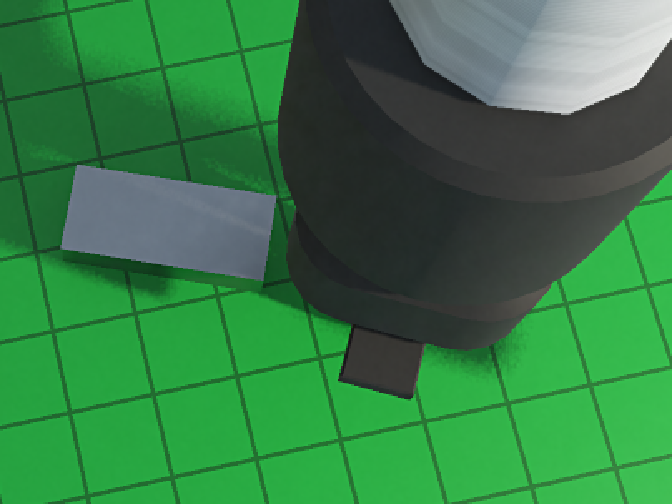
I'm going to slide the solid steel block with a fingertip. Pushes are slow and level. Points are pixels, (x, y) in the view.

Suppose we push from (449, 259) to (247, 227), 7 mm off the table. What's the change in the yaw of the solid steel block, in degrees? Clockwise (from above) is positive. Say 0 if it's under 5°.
0
